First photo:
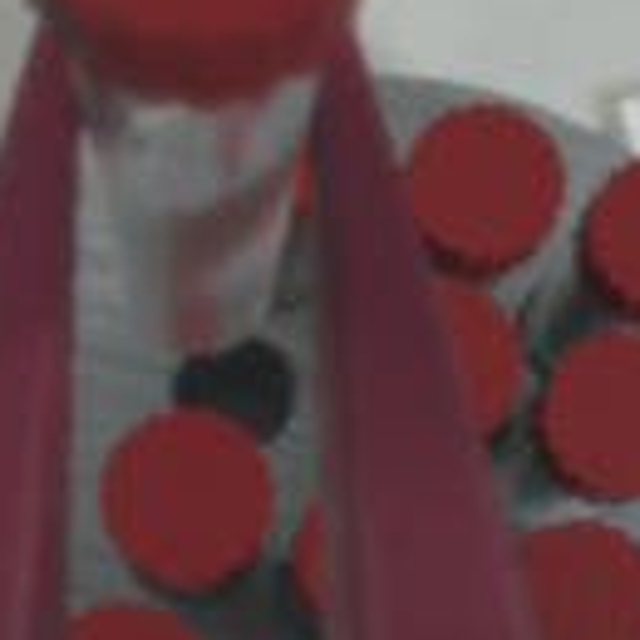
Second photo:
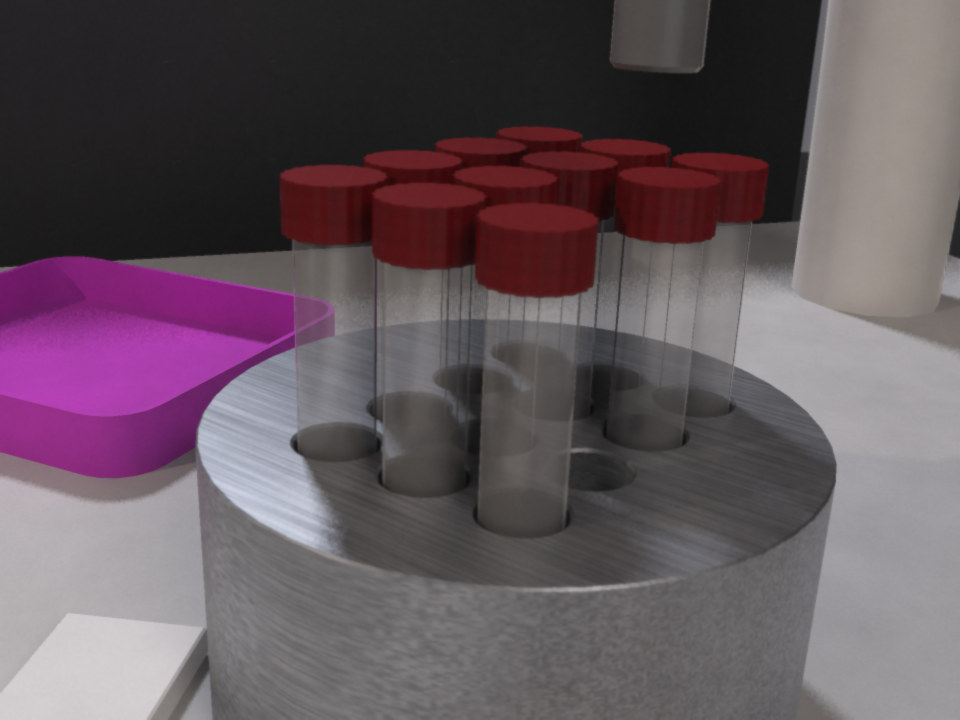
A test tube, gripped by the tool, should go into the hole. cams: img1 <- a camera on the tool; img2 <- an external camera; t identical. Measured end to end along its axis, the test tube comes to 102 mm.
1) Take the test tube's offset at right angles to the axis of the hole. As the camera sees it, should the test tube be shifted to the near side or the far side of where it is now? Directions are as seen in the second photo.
the near side

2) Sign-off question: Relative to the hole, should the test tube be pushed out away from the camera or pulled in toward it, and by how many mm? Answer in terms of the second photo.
In toward the camera, 1.5 mm

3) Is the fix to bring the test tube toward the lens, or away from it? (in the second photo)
Toward the lens, 1.5 mm.

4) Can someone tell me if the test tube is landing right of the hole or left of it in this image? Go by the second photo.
It's landing right of it.

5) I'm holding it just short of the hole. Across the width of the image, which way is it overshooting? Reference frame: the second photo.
To the right.

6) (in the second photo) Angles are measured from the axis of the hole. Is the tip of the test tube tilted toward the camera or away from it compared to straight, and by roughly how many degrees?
Toward the camera, 2.0°

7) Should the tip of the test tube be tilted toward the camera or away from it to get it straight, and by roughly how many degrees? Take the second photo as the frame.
Away from the camera, 2.0°
